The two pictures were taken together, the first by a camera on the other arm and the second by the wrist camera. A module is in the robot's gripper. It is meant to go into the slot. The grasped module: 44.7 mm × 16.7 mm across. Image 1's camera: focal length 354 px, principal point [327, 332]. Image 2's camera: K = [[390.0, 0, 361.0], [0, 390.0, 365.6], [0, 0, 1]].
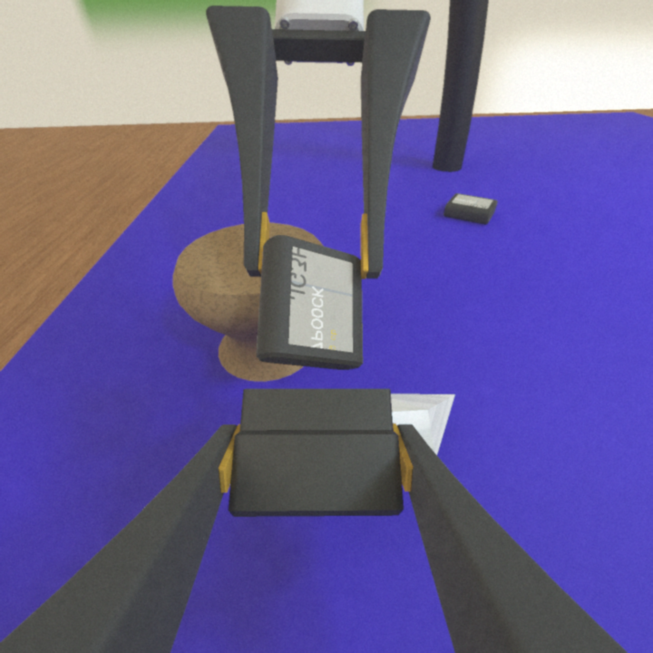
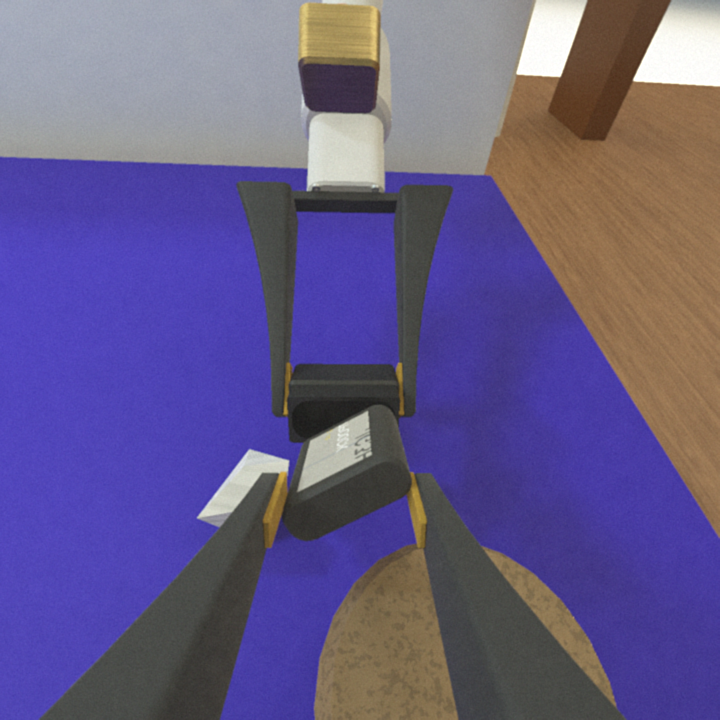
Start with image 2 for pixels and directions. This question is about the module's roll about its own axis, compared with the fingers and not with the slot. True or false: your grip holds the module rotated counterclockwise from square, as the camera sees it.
True
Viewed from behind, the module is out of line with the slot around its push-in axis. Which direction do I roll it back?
Clockwise
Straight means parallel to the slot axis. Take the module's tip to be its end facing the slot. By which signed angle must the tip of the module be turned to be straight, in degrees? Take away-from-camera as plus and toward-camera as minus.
-7°
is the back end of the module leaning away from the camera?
no
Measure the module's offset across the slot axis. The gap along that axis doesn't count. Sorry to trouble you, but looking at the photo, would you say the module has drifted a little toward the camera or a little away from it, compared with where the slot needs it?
away
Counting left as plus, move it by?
2 mm
